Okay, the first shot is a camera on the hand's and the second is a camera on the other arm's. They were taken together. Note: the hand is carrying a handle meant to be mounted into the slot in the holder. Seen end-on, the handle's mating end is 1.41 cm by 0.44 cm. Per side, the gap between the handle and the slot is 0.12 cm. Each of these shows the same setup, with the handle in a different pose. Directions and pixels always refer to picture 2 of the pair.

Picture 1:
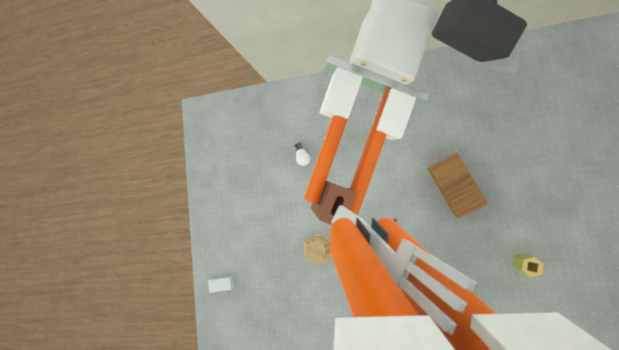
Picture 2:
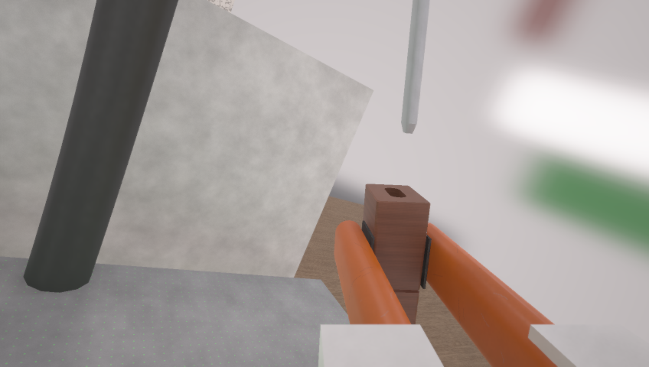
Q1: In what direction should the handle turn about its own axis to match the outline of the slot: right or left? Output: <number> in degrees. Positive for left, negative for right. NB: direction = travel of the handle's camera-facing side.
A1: -4
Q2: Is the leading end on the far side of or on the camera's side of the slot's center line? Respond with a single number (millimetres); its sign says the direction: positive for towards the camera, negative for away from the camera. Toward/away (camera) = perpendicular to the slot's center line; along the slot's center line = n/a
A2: -4.7

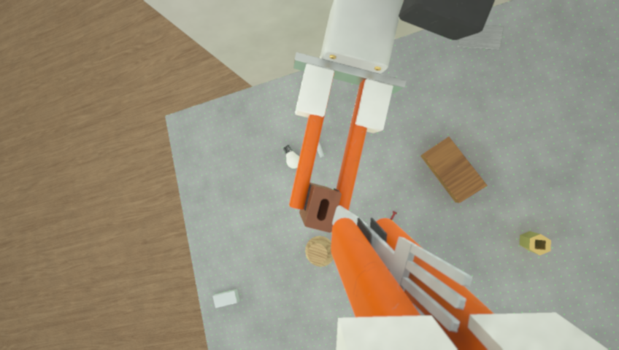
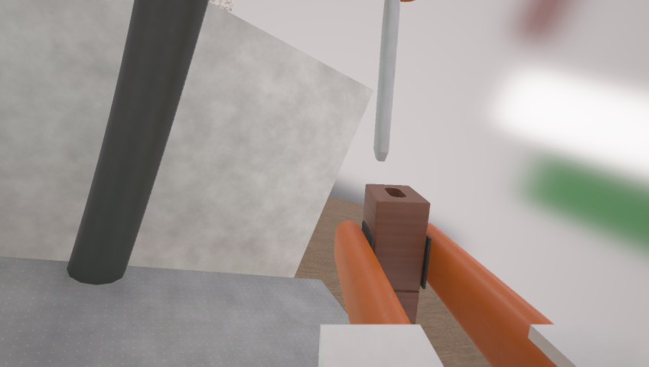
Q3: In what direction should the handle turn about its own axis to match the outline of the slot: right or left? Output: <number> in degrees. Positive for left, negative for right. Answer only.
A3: -1
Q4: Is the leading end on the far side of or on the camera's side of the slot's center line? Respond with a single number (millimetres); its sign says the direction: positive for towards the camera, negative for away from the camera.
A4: 1.8
